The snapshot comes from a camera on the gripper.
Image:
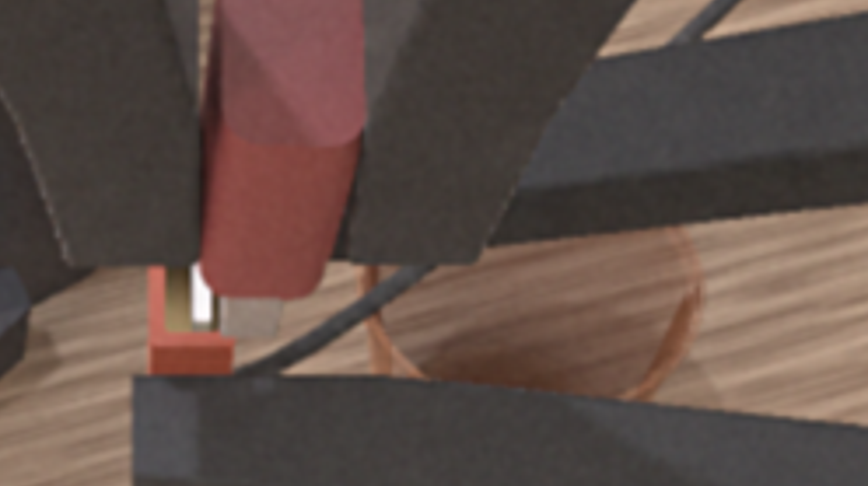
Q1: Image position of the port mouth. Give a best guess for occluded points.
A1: (192, 263)

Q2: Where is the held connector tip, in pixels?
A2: (247, 268)

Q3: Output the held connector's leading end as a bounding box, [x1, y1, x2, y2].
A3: [218, 199, 276, 339]

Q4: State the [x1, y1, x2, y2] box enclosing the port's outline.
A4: [163, 196, 220, 331]

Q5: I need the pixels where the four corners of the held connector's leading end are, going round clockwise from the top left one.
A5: (218, 199), (273, 200), (276, 339), (219, 338)

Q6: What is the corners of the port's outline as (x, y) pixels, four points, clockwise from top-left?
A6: (163, 196), (219, 197), (220, 331), (164, 331)

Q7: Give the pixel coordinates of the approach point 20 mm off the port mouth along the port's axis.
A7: (197, 157)

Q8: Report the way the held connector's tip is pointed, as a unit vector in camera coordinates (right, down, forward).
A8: [-0.06, 0.23, 0.97]

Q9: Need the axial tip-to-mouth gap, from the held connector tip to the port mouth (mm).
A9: 9.2 mm

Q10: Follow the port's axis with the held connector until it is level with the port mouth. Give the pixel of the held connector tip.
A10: (242, 312)

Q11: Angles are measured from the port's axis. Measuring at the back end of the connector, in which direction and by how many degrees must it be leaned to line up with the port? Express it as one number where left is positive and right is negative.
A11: +2°

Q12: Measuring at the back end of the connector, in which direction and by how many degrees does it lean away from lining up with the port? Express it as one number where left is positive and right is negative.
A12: -2°

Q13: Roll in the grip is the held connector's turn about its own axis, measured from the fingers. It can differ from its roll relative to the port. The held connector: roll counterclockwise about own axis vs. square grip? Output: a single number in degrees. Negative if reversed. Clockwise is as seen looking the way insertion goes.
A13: 0

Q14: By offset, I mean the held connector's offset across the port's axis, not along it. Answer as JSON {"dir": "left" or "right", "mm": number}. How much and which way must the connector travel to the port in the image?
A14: {"dir": "left", "mm": 4.6}

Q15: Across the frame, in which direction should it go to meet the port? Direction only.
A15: left

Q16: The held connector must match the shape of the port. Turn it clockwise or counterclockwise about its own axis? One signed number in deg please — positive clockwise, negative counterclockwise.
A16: 0

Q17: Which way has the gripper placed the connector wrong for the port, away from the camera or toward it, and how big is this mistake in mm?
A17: Toward the camera, 4.1 mm.

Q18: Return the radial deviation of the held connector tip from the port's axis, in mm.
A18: 6.1 mm
